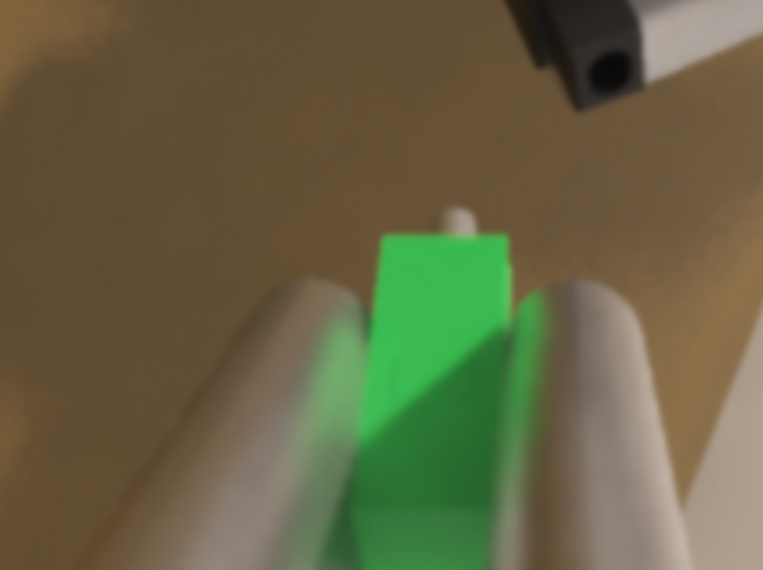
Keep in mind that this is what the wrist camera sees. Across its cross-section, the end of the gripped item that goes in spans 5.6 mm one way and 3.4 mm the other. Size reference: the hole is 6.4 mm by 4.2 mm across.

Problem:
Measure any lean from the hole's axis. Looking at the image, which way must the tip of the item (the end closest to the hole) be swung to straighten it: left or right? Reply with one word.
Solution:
left

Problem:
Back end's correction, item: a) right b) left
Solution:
a

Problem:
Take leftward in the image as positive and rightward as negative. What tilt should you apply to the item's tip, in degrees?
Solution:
19°

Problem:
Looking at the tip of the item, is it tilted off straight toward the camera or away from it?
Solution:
Away

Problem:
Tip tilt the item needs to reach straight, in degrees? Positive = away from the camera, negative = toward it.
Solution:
-9°

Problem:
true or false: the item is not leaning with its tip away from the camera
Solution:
false

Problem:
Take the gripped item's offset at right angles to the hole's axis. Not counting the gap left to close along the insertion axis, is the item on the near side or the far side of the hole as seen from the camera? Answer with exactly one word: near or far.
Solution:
near

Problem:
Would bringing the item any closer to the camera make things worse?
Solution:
Yes

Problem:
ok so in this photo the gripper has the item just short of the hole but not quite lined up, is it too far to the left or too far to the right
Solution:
too far to the left

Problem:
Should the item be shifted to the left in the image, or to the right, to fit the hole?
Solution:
It should be shifted to the right.

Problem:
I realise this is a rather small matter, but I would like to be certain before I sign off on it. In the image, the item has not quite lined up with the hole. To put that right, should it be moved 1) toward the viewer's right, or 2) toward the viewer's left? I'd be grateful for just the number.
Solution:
1
